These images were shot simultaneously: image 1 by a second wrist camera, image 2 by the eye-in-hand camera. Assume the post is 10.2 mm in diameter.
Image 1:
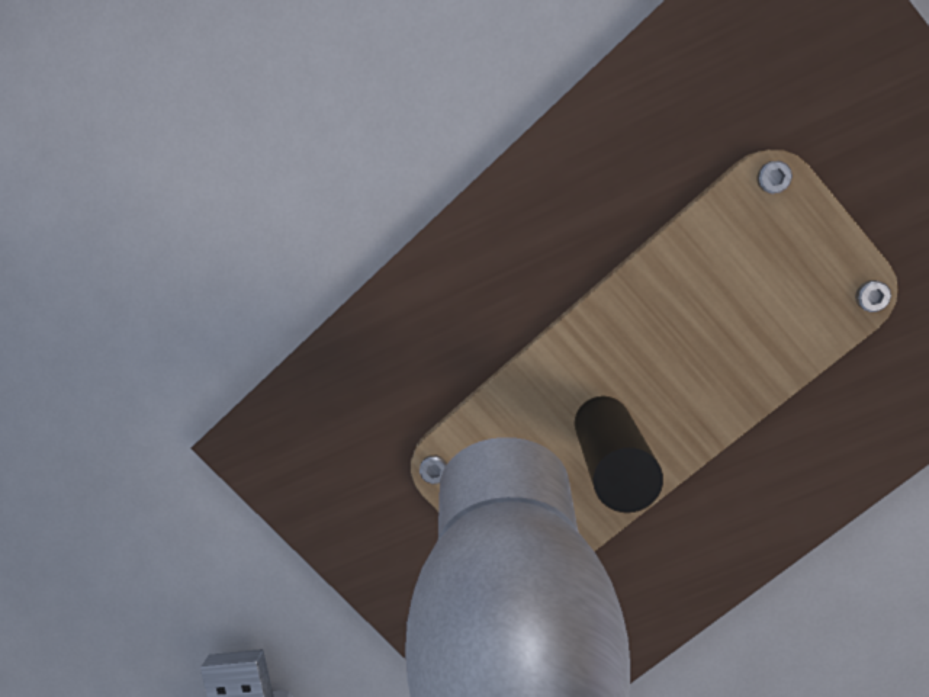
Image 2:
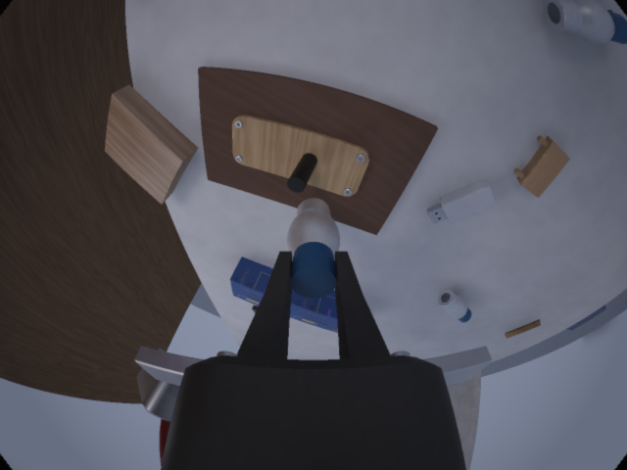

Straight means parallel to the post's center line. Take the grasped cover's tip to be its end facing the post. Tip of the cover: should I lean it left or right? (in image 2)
Right.
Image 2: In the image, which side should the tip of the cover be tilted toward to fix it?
Right
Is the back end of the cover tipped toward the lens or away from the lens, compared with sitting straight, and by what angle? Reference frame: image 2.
Toward the lens, 19°
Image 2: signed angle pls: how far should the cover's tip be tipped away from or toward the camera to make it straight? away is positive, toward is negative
-19°
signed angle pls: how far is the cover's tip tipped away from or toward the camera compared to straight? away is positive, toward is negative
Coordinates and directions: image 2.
+19°
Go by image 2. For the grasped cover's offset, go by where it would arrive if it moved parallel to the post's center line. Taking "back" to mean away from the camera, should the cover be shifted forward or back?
forward
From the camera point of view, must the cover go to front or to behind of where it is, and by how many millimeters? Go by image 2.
To front, 10.3 mm
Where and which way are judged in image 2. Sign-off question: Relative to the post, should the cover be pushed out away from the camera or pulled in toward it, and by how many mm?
In toward the camera, 10.3 mm
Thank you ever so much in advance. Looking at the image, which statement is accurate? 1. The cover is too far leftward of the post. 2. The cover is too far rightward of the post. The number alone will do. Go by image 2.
2
